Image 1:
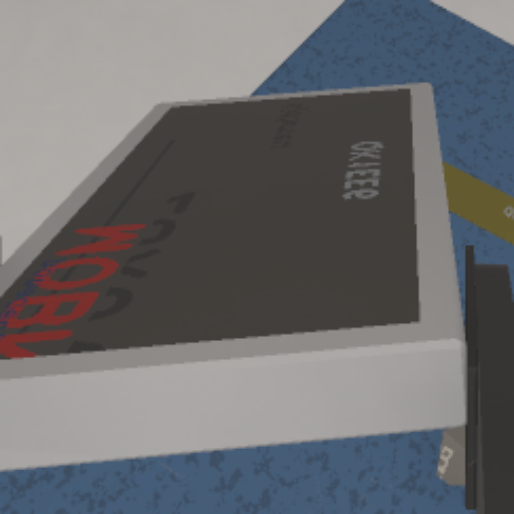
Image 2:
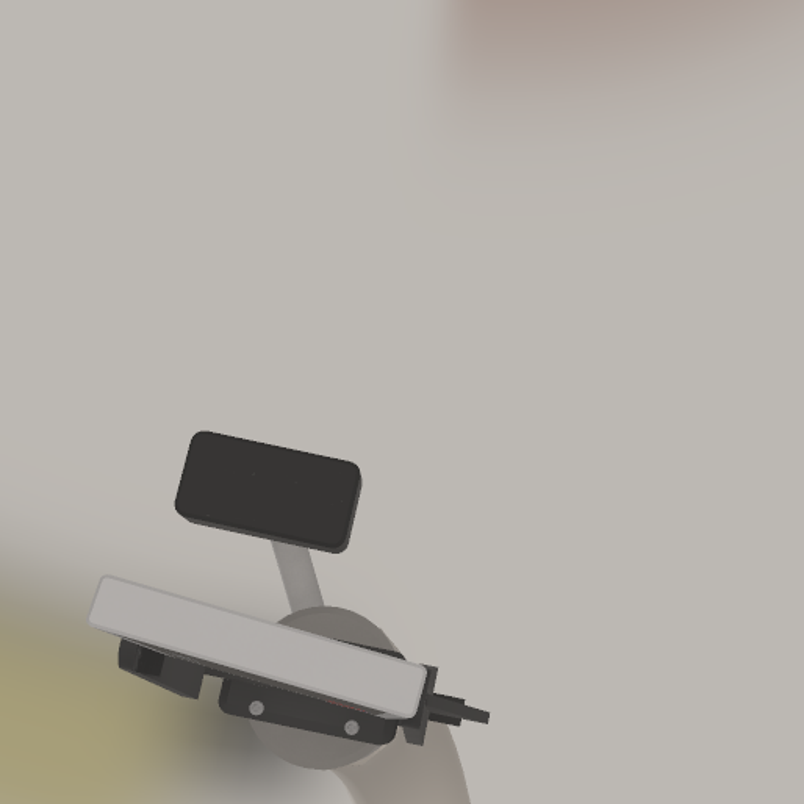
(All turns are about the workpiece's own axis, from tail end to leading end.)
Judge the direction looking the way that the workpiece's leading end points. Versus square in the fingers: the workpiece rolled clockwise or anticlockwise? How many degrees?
anticlockwise, 4°
